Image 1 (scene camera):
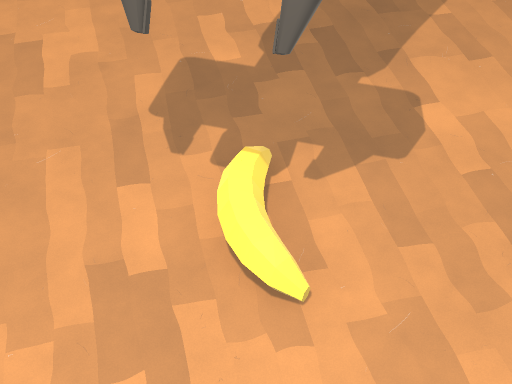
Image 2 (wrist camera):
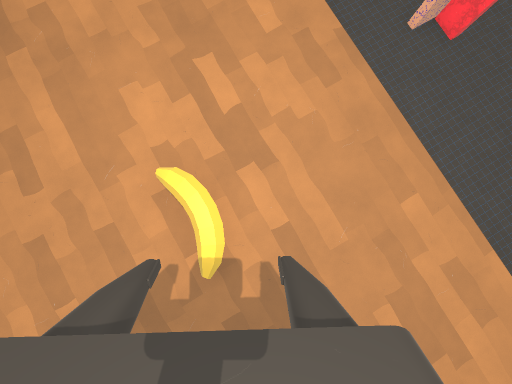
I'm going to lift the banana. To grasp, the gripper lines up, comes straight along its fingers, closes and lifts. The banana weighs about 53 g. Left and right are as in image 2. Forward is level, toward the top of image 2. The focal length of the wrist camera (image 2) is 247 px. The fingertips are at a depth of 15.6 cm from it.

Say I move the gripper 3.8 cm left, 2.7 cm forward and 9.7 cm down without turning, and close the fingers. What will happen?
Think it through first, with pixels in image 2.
Open fingertips: (159, 220) and (231, 219)
Their height above the table: 0.8 cm
Way in: clear.
The fingers overlap it by 2.1 cm from their tips.
Width at the pads: 3.1 cm
Once gripped, the pads press on it about 5° from head-on.
Weight: about 53 g
Center of mass: (197, 214)
The pads can hold that.
Answer: It's held firmly, and lifts cleanly.
